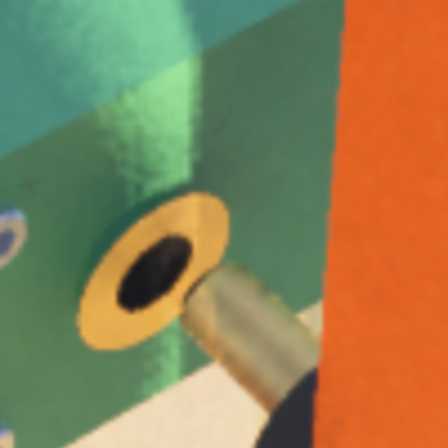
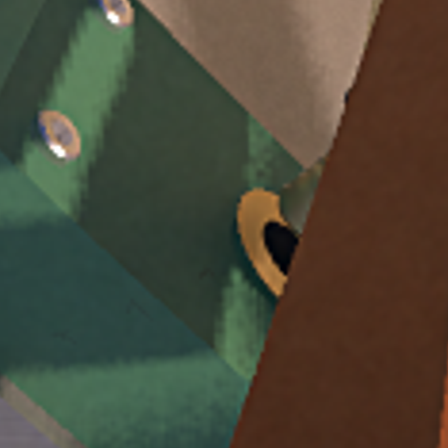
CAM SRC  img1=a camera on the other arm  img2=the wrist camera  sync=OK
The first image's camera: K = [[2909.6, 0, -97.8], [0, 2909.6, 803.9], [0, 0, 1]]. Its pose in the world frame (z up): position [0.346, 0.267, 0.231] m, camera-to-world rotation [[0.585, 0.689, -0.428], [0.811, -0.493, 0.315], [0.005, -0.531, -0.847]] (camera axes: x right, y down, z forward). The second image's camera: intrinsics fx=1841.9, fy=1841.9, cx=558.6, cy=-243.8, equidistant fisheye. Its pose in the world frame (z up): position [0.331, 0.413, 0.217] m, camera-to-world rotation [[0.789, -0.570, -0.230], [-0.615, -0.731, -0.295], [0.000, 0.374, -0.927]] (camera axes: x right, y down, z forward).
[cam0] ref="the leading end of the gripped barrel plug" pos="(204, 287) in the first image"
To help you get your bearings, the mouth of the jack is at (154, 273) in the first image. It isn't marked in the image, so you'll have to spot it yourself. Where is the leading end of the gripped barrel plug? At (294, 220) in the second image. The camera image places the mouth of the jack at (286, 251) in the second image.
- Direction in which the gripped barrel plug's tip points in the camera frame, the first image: [-0.62, -0.71, 0.34]
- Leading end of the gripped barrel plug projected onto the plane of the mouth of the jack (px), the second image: (271, 235)
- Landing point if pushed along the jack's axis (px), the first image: (178, 262)
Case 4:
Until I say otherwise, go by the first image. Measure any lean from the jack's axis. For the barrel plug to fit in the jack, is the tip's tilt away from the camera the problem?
No
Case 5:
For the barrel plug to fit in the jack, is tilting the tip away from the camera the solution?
Yes
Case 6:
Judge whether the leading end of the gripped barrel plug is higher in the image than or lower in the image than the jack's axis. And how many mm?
Higher, 2 mm
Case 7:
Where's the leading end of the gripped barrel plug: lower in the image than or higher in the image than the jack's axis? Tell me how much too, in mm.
Higher, 2 mm
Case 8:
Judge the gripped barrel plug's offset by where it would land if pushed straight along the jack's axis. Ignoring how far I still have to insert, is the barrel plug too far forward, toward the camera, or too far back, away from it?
It's too far back.
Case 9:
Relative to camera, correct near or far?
Near
